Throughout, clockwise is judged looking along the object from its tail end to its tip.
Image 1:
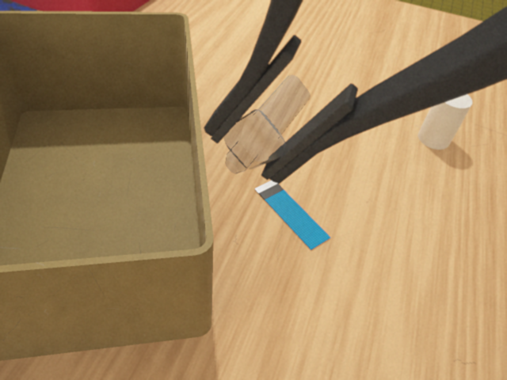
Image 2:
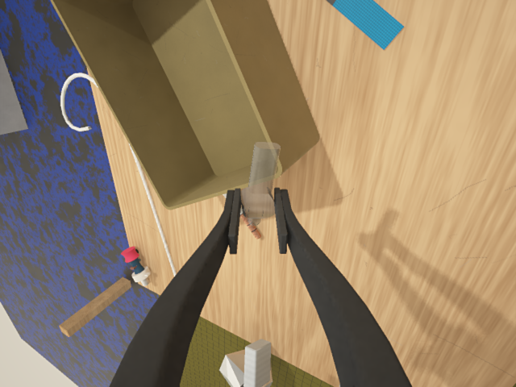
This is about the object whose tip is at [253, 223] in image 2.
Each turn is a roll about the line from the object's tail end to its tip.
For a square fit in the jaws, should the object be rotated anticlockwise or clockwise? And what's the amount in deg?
9.1° clockwise
